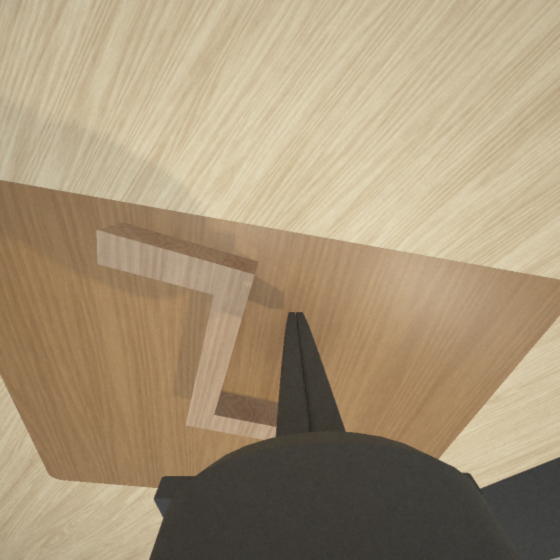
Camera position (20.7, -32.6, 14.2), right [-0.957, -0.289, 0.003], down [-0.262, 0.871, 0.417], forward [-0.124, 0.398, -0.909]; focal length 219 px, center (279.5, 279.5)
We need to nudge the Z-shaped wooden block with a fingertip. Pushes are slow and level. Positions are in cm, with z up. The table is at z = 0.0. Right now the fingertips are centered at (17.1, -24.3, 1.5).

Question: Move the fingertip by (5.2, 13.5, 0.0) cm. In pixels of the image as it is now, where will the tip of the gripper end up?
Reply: (195, 423)

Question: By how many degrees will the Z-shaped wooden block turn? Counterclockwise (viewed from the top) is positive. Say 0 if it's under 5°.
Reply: -14

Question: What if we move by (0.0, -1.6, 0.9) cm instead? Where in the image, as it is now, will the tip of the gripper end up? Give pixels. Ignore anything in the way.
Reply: (304, 308)

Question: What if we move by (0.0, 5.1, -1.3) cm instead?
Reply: (275, 359)
